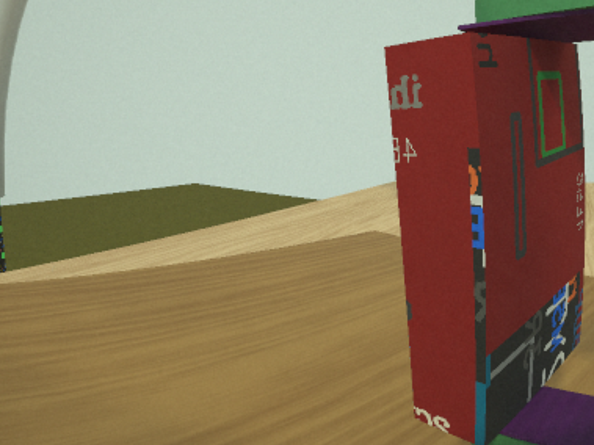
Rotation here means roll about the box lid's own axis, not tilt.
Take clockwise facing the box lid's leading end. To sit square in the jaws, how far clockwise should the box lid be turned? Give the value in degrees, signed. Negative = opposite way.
-7.6
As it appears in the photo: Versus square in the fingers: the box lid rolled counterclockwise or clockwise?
counterclockwise
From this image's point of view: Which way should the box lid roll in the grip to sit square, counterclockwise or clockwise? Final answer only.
clockwise
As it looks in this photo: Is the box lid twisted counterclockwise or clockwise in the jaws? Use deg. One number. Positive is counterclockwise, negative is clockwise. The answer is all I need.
7.6
